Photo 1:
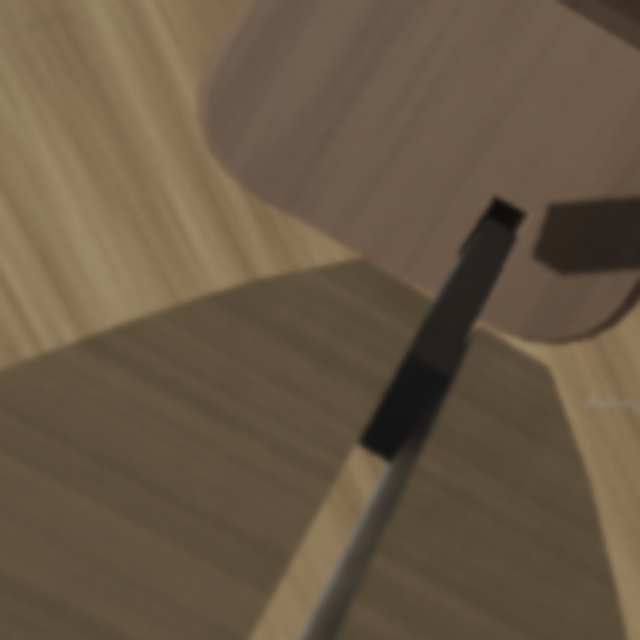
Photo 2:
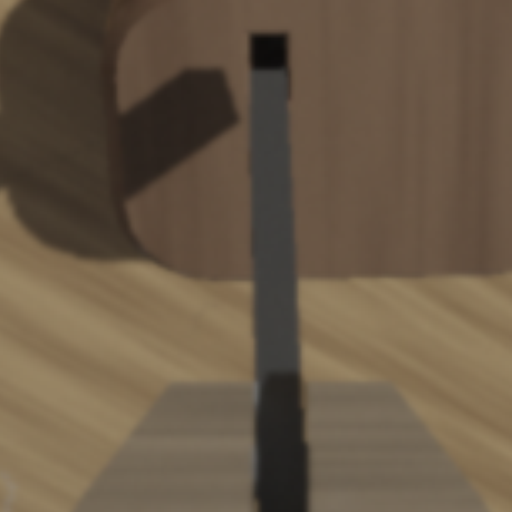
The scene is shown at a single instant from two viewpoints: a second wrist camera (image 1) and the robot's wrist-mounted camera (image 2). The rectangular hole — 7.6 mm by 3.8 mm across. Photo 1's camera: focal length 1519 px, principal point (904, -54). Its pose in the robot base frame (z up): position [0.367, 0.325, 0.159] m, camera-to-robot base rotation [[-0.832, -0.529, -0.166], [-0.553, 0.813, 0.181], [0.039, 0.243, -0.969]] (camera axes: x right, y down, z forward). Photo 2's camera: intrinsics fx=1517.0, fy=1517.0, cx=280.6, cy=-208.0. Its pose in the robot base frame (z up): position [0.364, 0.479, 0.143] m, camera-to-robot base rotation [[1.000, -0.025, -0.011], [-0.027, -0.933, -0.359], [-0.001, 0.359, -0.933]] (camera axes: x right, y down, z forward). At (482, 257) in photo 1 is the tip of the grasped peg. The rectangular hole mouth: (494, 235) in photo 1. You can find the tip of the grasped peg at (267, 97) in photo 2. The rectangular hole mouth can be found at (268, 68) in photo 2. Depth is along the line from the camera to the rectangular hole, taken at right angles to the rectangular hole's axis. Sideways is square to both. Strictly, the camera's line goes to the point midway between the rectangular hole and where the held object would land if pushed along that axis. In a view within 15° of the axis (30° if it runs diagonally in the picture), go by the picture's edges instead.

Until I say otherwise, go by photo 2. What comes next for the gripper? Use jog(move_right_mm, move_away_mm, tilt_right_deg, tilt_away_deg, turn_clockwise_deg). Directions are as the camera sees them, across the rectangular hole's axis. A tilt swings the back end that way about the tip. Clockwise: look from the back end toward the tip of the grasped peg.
jog(0.0, 0.0, -2, -13, -2)
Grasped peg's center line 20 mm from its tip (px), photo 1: (451, 313)
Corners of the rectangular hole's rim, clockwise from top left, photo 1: (496, 197), (529, 215), (491, 273), (459, 254)
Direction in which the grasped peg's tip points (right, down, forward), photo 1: [-0.14, -0.04, 0.99]
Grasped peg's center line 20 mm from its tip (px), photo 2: (273, 271)
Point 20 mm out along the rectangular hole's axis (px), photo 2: (265, 192)
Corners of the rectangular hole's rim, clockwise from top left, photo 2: (247, 34), (286, 33), (288, 101), (249, 102)
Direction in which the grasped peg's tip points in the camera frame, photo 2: [-0.03, -0.56, 0.83]
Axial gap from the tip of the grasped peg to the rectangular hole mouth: 5.2 mm
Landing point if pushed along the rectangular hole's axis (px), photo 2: (268, 68)
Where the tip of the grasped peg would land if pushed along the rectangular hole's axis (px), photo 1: (494, 234)
